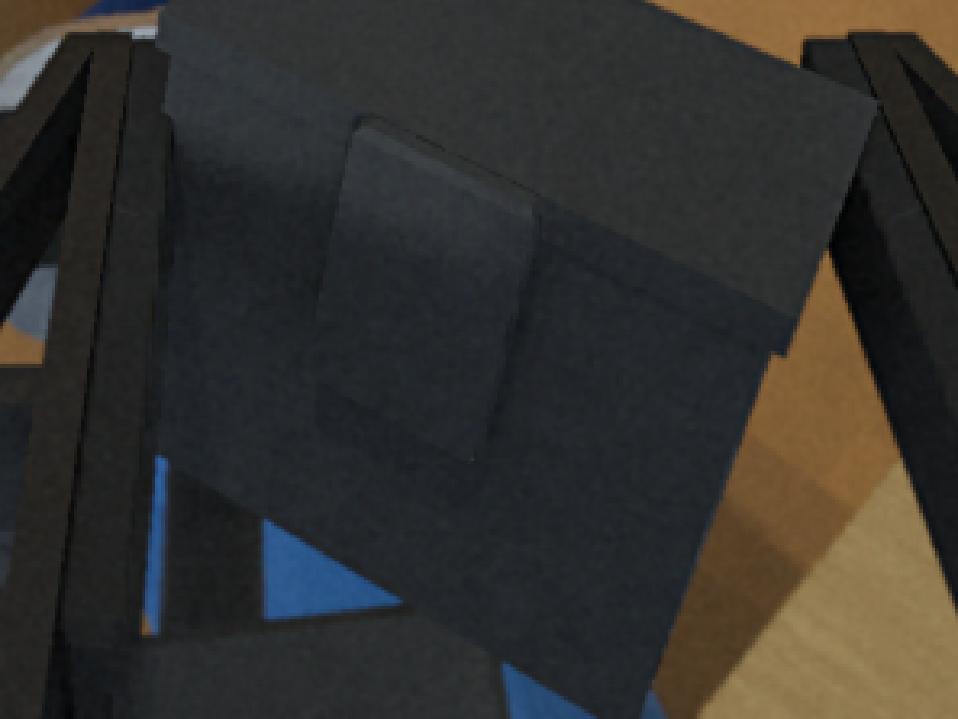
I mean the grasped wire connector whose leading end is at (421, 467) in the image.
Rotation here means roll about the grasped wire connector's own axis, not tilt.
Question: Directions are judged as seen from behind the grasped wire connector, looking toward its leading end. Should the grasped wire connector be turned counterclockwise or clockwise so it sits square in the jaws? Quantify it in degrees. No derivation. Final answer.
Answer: 28° counterclockwise
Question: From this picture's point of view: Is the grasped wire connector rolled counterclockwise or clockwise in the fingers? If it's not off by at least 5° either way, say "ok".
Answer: clockwise
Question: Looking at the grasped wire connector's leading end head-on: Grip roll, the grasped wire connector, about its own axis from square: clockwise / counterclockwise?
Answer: counterclockwise
